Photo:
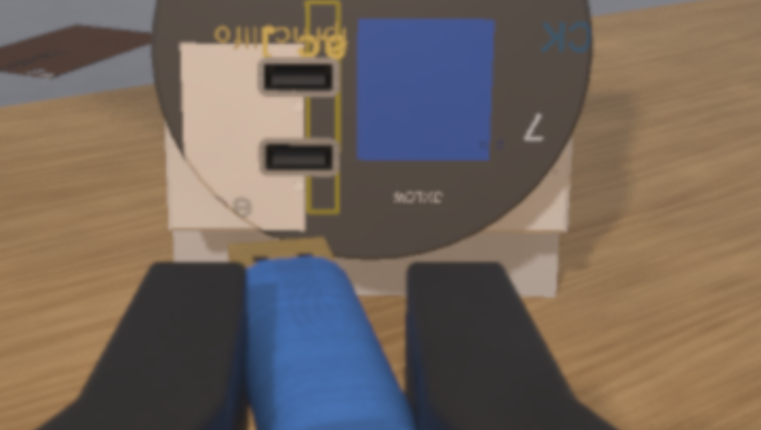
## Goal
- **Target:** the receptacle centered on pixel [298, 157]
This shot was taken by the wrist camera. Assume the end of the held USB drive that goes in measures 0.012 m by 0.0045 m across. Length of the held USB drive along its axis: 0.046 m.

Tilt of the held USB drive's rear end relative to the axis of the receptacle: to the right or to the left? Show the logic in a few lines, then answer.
Tip at [276, 256]
30 mm back along its center line: [317, 376]
If it were straight, that would be at [258, 381]
The difference has a component of 58.0 px to the right
At about 10.27 px/mm, that's 58.0 / 10.27 = 5.6 mm
Its rear end leans asin(5.6 / 30) = 11° that way, so its tip points to the left
So: Right
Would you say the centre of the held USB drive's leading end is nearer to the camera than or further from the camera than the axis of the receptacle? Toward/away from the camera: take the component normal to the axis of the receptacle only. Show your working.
Tip at [276, 256], receptacle at [298, 157]
Gap along the axis ≈ 70.2 mm
Pushed straight in, it lands at [299, 101]
Its miss has a component of 55.6 px nearer to the camera
Scale that way ≈ 5.19 px/mm
Offset = 55.6 / 5.19 = 10.7 mm
So: Nearer
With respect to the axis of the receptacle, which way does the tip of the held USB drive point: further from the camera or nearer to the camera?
Further
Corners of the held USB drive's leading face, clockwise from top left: [227, 242], [324, 236], [324, 270], [228, 277]
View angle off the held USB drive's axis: 24 degrees
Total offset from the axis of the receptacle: 10.8 mm
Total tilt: 11 degrees
